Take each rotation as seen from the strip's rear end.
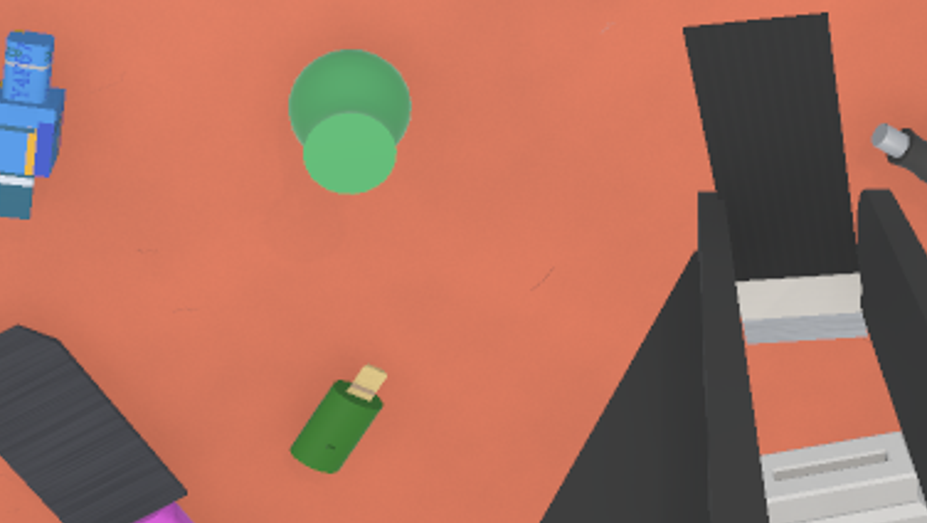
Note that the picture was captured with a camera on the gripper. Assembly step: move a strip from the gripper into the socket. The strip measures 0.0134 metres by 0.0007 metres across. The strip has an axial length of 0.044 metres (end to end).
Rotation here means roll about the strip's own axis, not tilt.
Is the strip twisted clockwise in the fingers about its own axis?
yes
